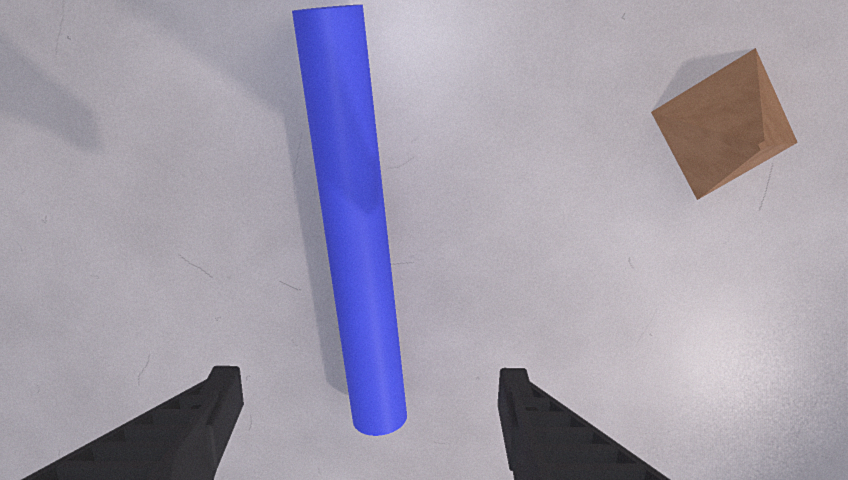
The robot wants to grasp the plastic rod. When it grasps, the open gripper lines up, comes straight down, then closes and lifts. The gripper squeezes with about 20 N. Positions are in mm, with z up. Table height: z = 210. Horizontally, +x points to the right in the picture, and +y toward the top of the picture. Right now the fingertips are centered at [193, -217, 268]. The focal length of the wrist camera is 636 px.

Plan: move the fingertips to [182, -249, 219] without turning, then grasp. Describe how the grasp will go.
It's held firmly, and lifts cleanly.

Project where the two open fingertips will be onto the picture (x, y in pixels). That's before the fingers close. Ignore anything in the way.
[256, 380] and [440, 381]

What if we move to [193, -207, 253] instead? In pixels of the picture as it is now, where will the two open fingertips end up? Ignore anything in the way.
[253, 313] and [492, 315]

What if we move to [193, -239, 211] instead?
[294, 338] and [475, 340]

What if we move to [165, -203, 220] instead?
[184, 248] and [386, 250]

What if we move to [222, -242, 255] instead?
[372, 433] and [595, 435]

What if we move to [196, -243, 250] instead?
[279, 424] and [496, 425]

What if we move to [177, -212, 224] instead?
[221, 280] and [424, 282]
